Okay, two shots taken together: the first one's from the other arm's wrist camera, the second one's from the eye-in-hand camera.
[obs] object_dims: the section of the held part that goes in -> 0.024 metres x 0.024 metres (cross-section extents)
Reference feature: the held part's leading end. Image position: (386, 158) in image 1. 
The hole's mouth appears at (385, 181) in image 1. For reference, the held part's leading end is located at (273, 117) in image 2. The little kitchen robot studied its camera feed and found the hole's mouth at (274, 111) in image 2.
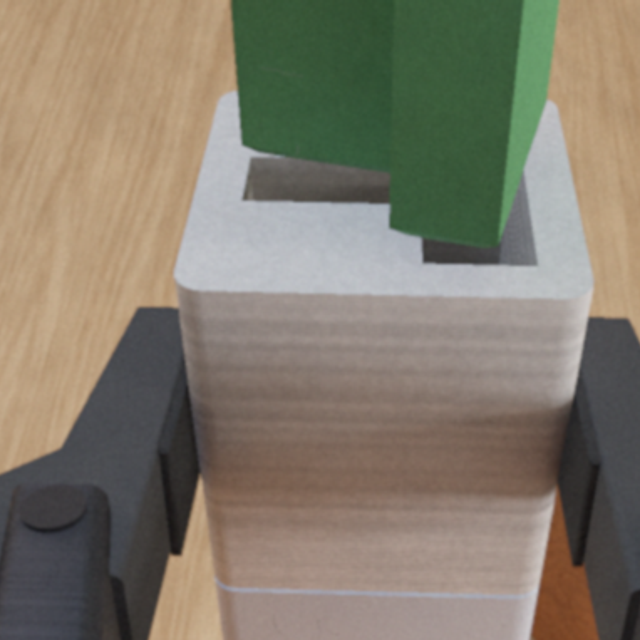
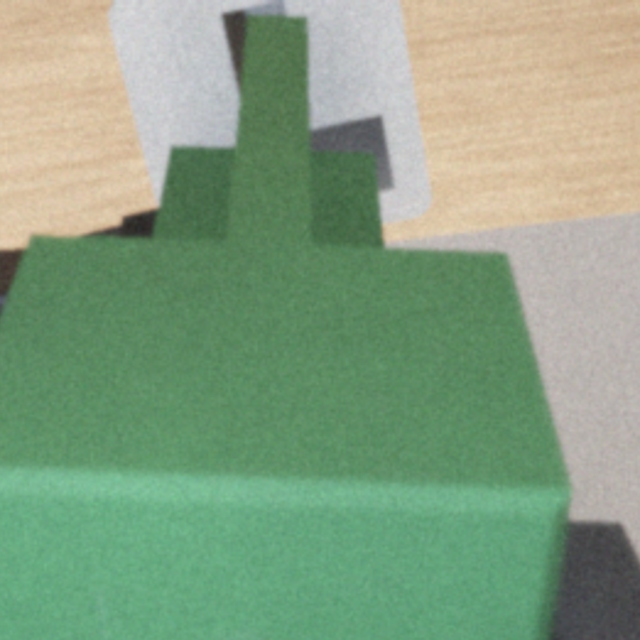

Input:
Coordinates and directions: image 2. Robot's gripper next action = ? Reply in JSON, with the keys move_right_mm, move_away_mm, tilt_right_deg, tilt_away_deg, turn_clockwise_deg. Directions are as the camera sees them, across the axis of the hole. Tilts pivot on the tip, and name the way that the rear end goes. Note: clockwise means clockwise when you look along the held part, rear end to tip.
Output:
{"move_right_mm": 0.1, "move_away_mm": 0.0, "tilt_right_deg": 0, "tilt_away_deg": 0, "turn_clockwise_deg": -14}

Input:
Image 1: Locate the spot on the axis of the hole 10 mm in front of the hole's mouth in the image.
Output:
(388, 75)

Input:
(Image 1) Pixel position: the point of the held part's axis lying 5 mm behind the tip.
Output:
(387, 106)

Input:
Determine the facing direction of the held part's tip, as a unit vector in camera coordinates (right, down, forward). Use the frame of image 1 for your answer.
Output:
[-0.01, 0.74, 0.68]

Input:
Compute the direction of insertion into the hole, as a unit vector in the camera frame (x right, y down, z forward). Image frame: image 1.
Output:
[-0.01, 0.74, 0.67]

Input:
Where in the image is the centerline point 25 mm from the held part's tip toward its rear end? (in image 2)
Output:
(270, 193)

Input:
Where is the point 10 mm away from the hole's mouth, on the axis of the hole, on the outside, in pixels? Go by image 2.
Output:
(273, 139)

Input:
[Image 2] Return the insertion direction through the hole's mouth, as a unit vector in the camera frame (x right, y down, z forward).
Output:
[0.03, -0.56, 0.83]

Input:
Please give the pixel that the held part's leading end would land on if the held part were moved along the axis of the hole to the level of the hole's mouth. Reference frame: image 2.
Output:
(274, 111)

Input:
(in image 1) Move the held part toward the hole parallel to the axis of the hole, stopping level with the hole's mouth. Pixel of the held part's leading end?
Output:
(385, 181)

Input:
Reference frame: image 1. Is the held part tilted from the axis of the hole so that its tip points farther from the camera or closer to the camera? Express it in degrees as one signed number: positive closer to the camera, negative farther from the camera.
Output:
0
